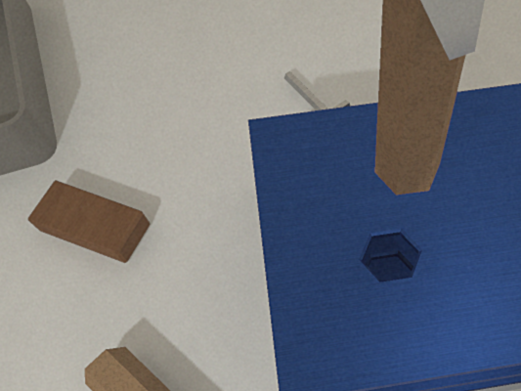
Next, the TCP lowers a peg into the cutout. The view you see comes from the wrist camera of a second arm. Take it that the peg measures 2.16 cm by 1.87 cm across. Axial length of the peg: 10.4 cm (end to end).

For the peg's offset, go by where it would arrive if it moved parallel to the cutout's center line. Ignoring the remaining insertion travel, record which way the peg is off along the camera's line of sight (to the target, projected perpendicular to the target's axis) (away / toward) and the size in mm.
Away, 14.5 mm

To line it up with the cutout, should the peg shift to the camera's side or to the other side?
the camera's side

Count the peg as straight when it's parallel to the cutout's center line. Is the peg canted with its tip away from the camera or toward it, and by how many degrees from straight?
Tip away from the camera, 2°

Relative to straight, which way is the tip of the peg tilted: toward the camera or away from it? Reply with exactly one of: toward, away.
away

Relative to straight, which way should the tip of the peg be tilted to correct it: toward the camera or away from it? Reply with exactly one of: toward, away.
toward

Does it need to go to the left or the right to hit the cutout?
left

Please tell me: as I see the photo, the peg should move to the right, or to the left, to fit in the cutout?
To the left

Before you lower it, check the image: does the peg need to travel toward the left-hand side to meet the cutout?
Yes
